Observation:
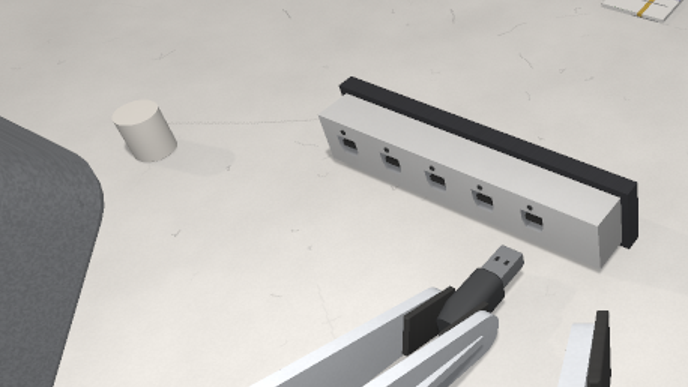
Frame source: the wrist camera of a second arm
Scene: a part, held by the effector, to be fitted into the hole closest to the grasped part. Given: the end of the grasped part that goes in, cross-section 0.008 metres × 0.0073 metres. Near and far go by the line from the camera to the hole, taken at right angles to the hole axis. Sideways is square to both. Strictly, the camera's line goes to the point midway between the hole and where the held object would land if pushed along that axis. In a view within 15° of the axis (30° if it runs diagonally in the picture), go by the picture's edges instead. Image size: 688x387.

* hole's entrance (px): x=532, y=221
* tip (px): x=514, y=256
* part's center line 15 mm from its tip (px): x=485, y=288
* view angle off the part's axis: 60°
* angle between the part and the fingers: 20°
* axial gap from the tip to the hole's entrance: 11.8 mm
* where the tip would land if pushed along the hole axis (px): x=535, y=232
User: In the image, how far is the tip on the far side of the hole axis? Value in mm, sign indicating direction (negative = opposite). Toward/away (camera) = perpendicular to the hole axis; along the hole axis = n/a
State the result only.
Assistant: 3.6
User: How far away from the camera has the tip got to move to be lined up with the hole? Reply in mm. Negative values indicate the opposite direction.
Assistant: -3.6
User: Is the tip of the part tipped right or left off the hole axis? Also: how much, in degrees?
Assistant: 0°
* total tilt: 0°
